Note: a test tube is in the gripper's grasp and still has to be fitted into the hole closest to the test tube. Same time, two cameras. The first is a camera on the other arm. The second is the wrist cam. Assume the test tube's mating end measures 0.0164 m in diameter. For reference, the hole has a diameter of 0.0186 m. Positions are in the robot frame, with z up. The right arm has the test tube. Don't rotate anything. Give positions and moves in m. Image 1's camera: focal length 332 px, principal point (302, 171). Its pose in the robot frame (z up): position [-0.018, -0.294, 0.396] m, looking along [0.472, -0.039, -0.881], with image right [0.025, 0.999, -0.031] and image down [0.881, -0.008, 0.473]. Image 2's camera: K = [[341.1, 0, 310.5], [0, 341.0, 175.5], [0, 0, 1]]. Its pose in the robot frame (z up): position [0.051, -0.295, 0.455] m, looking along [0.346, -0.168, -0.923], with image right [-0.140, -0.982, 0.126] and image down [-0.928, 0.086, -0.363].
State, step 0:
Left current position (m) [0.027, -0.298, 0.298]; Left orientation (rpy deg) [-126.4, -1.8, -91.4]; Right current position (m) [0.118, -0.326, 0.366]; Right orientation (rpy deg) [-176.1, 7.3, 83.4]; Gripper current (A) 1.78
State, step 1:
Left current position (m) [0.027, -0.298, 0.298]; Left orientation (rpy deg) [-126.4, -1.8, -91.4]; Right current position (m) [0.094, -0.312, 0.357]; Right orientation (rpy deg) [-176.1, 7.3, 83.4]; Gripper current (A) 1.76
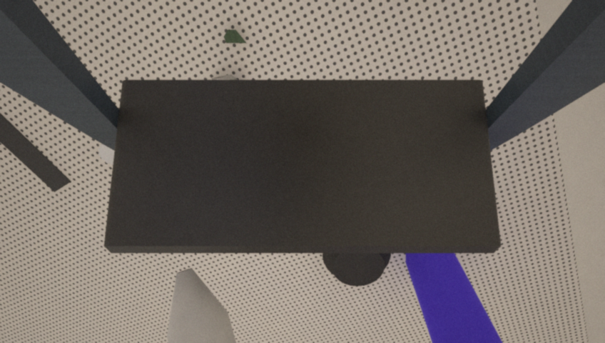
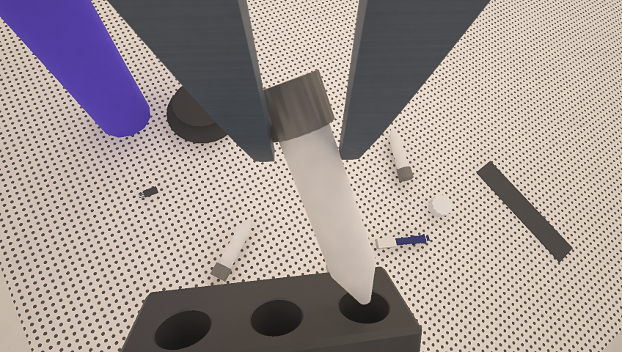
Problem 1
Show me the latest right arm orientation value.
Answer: [-176.1, 7.3, 83.4]

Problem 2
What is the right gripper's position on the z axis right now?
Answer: 0.357 m

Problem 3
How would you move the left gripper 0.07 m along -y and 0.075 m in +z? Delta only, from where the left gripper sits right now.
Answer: [0.000, -0.070, 0.075]
